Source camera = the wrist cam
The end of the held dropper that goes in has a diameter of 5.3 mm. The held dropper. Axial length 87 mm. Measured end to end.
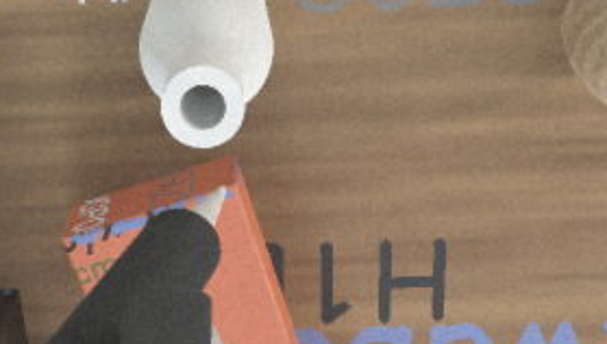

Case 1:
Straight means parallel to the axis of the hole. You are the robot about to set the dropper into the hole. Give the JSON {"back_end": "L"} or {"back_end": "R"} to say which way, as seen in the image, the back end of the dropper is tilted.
{"back_end": "L"}
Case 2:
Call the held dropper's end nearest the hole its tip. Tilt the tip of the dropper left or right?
Left
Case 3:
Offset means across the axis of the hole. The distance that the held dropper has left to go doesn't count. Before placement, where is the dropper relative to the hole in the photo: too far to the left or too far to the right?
It's too far to the right.
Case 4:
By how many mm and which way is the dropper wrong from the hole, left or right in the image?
3.0 mm right
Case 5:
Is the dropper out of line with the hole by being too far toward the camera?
No
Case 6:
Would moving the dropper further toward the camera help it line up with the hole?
Yes
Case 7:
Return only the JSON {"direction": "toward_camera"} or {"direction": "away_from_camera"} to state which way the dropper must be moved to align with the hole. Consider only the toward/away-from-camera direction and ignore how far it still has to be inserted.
{"direction": "toward_camera"}
